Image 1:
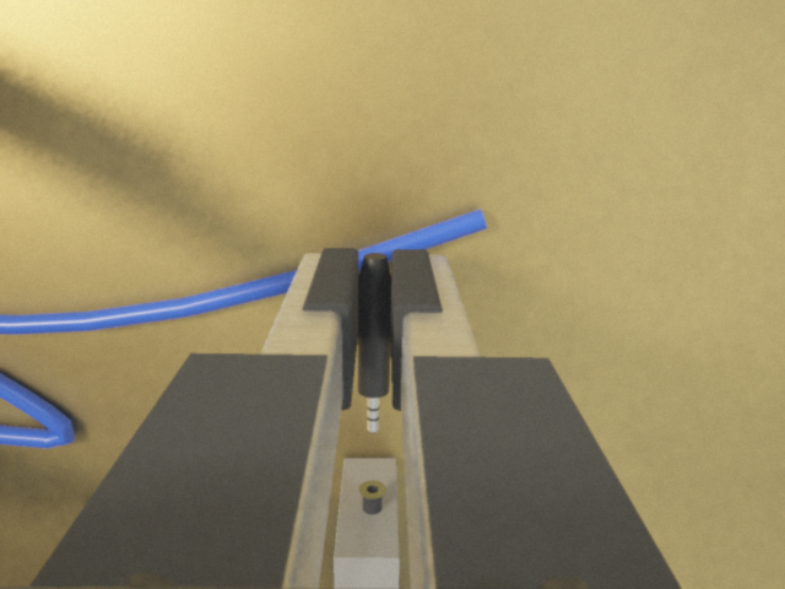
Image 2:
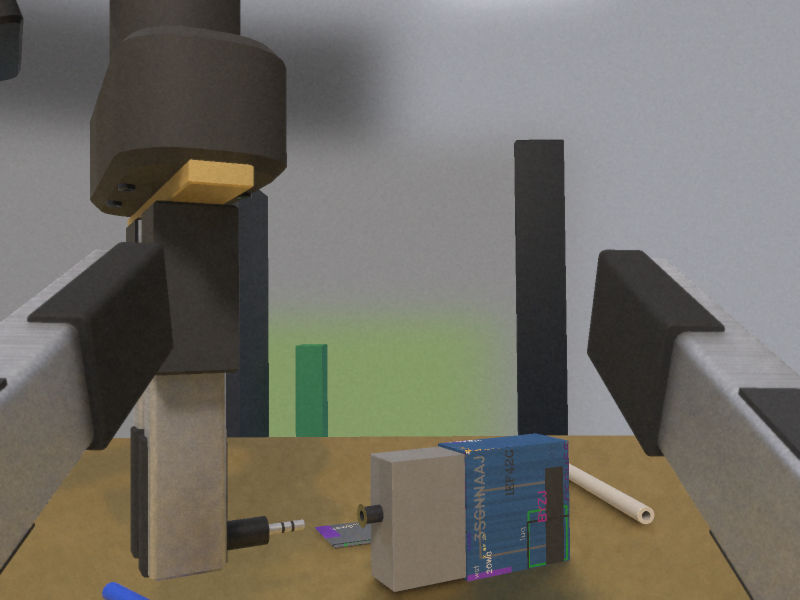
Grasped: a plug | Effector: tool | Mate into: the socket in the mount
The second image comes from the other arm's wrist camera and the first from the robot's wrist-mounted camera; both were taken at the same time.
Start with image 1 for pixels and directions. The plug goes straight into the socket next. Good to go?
Yes. It's lined up and straight, so slide it straight in.
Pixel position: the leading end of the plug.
(373, 430)
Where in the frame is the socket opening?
(372, 489)
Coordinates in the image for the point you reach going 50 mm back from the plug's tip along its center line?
(375, 274)
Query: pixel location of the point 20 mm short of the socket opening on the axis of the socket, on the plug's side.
(373, 436)
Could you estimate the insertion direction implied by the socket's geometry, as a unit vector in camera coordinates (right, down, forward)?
[-0.02, 0.93, 0.36]
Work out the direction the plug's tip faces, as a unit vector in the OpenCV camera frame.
[-0.02, 0.93, 0.36]
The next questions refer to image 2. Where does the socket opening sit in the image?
(361, 515)
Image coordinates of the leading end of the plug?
(304, 524)
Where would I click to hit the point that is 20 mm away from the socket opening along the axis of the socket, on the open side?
(310, 523)
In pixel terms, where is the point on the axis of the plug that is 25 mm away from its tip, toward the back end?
(233, 534)
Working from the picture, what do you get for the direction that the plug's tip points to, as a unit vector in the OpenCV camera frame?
[0.89, 0.00, 0.46]
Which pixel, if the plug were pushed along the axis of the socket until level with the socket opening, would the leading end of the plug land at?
(361, 516)
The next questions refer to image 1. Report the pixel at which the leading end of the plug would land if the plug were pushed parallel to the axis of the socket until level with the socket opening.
(372, 489)
